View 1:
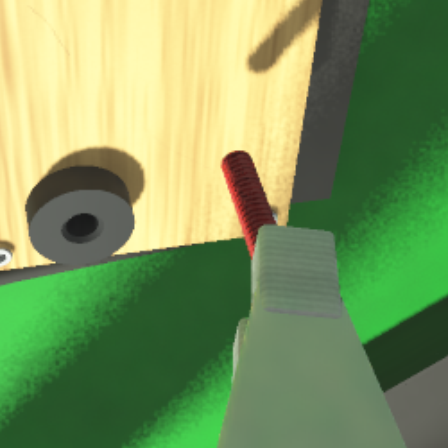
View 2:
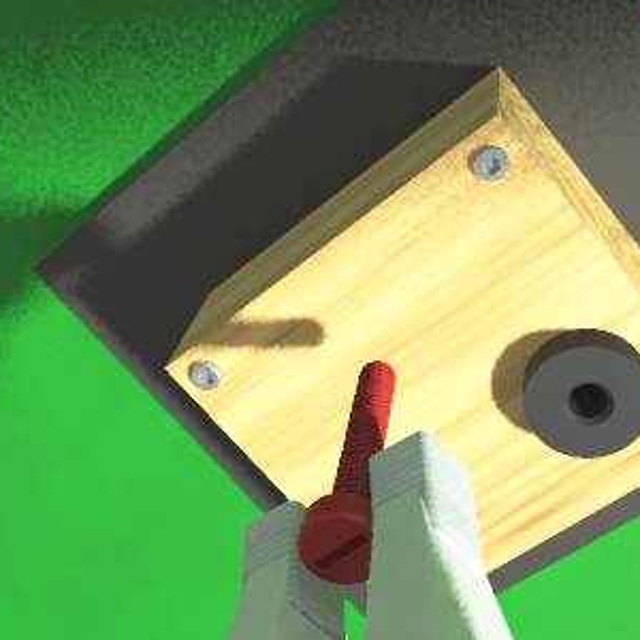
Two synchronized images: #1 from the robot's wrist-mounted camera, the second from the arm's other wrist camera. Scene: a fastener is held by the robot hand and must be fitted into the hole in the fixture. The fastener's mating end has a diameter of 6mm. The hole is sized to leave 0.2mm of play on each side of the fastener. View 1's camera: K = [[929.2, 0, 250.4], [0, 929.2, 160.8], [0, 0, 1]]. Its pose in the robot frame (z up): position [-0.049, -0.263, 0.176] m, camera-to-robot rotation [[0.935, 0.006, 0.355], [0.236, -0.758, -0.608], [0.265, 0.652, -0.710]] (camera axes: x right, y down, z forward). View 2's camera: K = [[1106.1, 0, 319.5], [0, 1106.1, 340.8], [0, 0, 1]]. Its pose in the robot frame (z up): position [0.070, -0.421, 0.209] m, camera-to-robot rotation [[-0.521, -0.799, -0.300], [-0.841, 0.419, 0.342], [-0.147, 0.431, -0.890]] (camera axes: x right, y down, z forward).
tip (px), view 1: (236, 161)
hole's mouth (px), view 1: (82, 228)
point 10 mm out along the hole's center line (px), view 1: (90, 265)
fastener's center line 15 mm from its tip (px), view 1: (256, 217)
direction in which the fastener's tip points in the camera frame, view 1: [-0.24, -0.64, 0.73]
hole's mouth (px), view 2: (588, 403)
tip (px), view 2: (378, 376)
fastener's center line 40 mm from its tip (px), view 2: (346, 531)
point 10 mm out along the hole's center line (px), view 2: (592, 435)
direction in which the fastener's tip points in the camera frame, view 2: [0.15, -0.46, 0.87]
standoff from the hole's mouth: 8.6 mm
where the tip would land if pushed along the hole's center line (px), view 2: (383, 352)
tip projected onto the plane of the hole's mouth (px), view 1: (224, 131)

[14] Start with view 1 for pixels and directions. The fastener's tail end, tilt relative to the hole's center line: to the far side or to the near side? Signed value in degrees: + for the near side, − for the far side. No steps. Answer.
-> 2

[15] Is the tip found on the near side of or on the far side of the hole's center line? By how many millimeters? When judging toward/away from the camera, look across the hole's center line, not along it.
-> near side, 14.5 mm

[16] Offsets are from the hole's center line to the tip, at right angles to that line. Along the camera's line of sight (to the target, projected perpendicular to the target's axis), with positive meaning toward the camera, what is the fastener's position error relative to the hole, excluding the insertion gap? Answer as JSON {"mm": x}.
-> {"mm": 14.5}

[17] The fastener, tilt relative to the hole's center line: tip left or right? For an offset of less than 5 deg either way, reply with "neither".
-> neither

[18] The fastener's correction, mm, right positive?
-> -31.2 mm

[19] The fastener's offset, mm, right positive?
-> 31.2 mm
